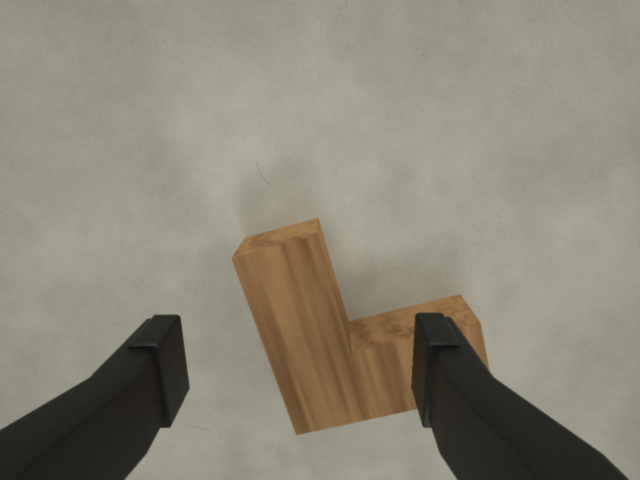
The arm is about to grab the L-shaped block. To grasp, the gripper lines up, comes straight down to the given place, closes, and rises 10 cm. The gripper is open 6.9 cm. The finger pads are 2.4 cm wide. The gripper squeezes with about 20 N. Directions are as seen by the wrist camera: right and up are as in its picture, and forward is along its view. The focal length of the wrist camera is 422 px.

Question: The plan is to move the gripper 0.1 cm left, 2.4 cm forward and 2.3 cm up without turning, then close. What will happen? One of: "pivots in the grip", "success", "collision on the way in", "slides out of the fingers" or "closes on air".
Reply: success

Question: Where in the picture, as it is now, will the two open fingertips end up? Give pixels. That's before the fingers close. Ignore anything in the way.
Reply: [204, 271] and [395, 269]

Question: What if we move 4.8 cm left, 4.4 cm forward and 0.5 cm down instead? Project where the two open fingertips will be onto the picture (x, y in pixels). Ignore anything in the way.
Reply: [102, 337] and [269, 336]

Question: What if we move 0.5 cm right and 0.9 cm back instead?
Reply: [193, 361] and [438, 360]
